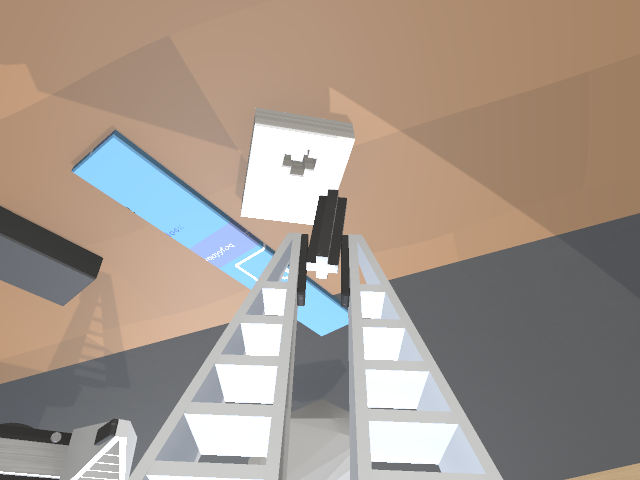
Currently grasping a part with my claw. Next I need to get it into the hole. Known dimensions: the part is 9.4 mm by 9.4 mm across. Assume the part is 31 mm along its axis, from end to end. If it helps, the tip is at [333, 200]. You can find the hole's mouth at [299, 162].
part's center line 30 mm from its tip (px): [322, 265]
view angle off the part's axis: 39.7°
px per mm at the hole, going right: 3.1
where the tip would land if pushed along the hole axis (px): [332, 192]
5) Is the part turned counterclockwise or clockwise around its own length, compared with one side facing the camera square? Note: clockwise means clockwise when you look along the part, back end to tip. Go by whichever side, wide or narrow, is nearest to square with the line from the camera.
counterclockwise
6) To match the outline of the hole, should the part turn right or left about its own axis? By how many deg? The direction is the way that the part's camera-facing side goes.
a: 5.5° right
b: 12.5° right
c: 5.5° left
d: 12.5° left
b
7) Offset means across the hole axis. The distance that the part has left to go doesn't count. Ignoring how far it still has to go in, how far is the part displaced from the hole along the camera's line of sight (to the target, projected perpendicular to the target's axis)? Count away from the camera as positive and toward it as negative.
+14.1 mm
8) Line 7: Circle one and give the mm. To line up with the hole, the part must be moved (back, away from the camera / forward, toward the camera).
Forward, toward the camera, 14.1 mm
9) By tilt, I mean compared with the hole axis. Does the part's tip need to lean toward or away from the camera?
It needs to lean toward the camera.
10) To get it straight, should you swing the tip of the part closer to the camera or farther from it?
closer
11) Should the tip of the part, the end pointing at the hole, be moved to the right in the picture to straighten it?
No
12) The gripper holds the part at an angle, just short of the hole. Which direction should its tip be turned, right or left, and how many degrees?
Left, 10.7 degrees
